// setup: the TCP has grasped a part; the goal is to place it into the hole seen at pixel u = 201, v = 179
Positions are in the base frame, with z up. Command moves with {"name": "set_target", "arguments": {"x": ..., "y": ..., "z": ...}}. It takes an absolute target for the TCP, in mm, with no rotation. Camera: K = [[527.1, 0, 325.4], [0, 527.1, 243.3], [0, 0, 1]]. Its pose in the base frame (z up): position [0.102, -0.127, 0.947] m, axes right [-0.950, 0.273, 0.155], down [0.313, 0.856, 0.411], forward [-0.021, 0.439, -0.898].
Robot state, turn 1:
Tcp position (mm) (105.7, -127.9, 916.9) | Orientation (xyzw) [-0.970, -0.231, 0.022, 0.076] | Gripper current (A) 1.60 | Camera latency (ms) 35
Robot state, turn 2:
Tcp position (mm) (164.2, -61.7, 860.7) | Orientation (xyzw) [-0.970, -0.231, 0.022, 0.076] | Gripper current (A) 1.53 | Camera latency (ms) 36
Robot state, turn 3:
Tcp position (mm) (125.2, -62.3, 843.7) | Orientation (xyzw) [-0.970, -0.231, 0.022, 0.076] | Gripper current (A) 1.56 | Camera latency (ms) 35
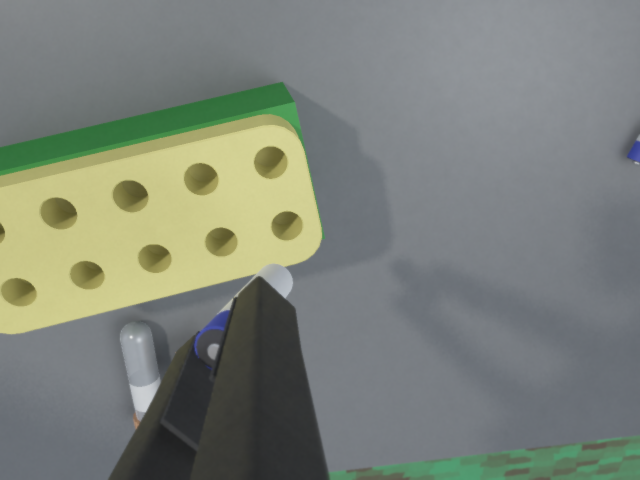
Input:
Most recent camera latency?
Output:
35 ms
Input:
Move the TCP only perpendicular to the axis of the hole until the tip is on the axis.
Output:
{"name": "set_target", "arguments": {"x": 139.5, "y": -87.7, "z": 843.7}}
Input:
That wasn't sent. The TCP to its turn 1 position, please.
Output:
{"name": "set_target", "arguments": {"x": 105.7, "y": -127.9, "z": 916.9}}
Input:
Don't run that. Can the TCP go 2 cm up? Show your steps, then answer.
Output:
Now at (125.2, -62.3, 843.7)
Move by (0.0, 0.0, 20.0)
x: 125.2 + 0.0 = 125.2
y: -62.3 + 0.0 = -62.3
z: 843.7 + 20.0 = 863.7
=> {"name": "set_target", "arguments": {"x": 125.2, "y": -62.3, "z": 863.7}}
